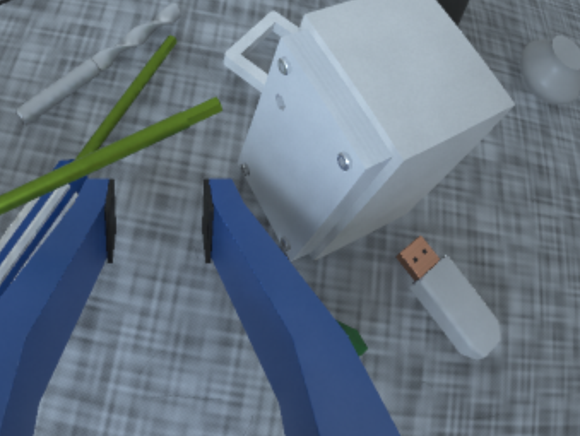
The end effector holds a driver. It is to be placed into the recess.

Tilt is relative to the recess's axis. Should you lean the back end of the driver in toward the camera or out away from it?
toward
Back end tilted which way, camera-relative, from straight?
Away from the camera.
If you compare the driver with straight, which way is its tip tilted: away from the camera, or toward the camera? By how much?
Toward the camera, 9.5 degrees
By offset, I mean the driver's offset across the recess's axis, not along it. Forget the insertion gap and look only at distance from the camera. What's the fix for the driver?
Move it away from the camera.
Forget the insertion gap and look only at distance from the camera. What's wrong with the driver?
Too close to the camera.
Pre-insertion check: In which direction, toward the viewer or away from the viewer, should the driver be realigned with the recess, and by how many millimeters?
Away from the viewer, 4.1 mm
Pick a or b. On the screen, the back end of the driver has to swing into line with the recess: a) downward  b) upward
b
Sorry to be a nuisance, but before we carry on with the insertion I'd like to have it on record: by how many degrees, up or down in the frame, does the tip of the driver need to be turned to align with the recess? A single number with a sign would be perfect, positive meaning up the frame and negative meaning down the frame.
-5.0°
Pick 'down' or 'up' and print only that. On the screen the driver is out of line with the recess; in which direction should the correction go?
down
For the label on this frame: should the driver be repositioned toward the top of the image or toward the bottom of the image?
Bottom
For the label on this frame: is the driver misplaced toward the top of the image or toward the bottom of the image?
Top
